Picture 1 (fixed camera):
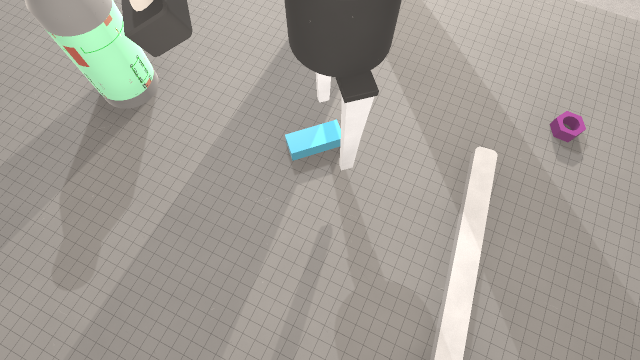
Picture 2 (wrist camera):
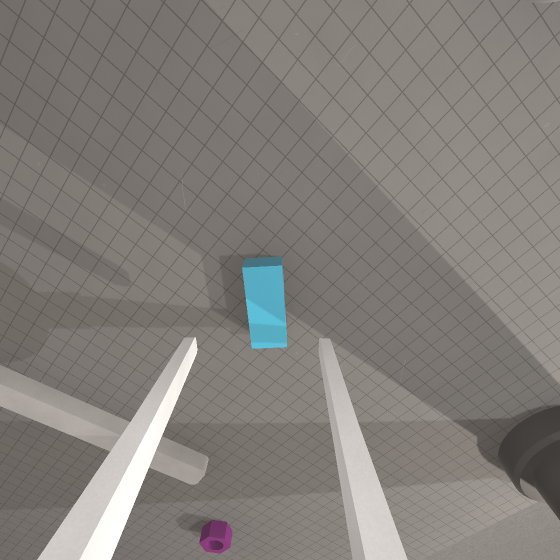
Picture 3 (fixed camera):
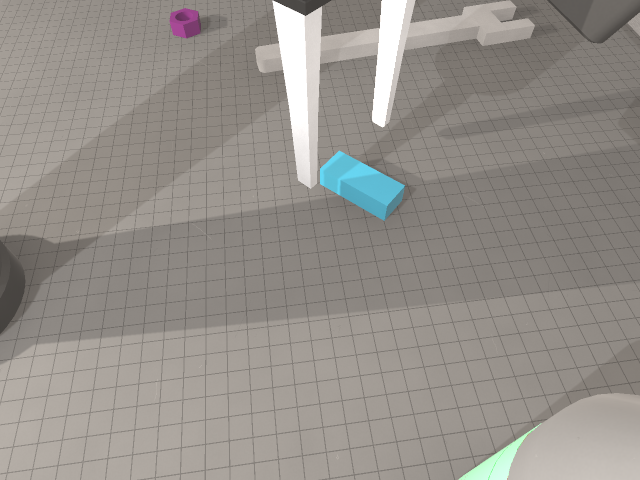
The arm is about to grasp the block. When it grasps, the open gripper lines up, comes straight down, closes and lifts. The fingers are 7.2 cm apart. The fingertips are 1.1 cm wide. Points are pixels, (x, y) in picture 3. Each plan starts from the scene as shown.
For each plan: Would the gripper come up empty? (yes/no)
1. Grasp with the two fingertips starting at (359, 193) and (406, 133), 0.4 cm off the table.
yes
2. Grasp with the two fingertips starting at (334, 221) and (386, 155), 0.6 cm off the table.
no
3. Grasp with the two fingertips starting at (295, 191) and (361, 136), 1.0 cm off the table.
no
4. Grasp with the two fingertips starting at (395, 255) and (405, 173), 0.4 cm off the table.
yes
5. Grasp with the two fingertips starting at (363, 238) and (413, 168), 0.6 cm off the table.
no
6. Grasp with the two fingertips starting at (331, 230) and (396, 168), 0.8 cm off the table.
no
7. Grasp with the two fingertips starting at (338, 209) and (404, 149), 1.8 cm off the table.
yes
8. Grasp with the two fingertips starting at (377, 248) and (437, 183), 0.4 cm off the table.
yes
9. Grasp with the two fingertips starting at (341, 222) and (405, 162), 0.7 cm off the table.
no
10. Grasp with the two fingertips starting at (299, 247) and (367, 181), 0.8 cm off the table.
yes
